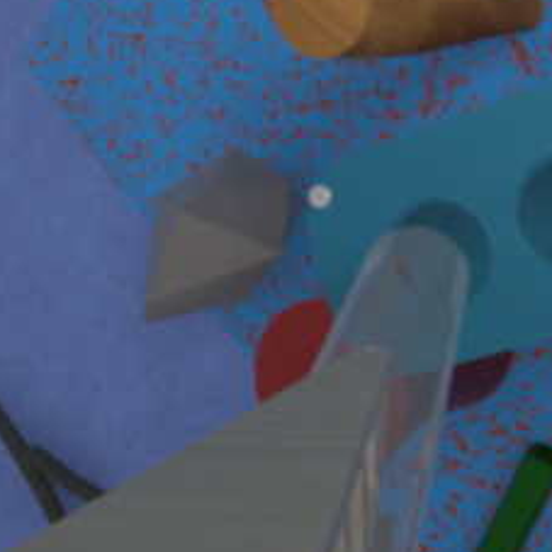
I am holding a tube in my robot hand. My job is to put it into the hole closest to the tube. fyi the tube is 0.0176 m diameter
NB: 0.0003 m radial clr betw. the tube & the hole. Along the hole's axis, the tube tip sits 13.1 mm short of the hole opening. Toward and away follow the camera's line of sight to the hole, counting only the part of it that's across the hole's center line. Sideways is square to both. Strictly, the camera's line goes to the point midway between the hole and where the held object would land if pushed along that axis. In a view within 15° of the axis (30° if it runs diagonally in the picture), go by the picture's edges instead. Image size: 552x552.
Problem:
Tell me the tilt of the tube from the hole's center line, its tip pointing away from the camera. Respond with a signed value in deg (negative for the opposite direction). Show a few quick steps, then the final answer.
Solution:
Tip at [416, 274]
20 mm back along its center line: [399, 324]
If it were straight, that would be at [363, 298]
The difference has a component of 19.9 px toward the camera
At about 6.13 px/mm, that's 19.9 / 6.13 = 3.2 mm
Its rear end leans asin(3.2 / 20) = 9° that way, so its tip points away from the camera
So: 9

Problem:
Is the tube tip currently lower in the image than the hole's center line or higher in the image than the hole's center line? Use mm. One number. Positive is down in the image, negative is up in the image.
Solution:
1.7

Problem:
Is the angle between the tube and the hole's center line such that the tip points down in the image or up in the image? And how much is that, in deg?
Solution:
17° up
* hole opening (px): [436, 255]
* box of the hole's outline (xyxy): [390, 204, 484, 305]
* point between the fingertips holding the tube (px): [375, 447]
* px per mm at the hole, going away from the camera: 5.2
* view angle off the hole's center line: 24°
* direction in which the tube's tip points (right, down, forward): [0.03, -0.28, 0.96]
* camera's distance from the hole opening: 18.4 cm
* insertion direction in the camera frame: [0.30, -0.08, 0.95]
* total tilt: 19°
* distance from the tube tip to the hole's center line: 2.0 mm
